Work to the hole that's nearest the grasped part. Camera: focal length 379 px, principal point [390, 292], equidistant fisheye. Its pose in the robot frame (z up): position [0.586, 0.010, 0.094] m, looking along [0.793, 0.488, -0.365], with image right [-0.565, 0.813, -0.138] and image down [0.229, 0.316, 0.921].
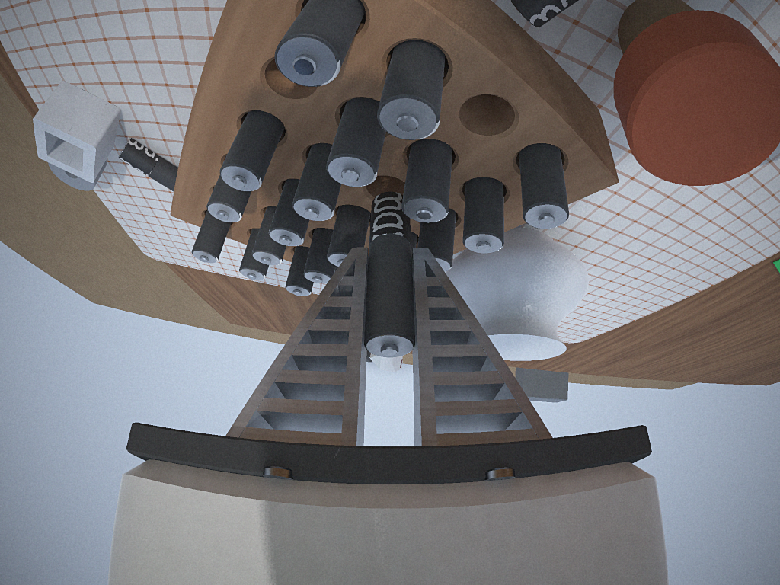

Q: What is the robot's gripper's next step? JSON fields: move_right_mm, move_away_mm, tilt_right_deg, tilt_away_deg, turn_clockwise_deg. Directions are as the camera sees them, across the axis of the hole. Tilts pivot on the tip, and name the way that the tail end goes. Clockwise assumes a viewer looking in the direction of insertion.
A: {"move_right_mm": -1.7, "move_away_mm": -0.8, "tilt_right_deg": -6, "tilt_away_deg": 16, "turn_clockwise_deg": 0}

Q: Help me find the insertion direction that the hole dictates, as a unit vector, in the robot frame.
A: [0.00, 0.00, -1.00]

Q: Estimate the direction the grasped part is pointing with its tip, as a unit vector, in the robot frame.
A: [0.29, 0.04, -0.96]

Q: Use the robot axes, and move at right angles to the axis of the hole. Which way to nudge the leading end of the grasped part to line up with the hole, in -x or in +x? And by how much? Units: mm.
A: 0.1 mm +x

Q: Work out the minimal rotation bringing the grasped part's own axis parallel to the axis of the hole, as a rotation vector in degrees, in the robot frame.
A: [-3, 17, 0]
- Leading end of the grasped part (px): [390, 205]
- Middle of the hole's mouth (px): [386, 191]
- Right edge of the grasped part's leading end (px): [408, 207]
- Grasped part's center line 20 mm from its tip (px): [390, 259]
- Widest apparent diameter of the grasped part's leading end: 36 px
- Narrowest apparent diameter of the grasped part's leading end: 27 px
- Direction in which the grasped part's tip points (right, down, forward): [0.00, -0.80, 0.60]
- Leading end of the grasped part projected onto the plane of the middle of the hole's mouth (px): [392, 193]
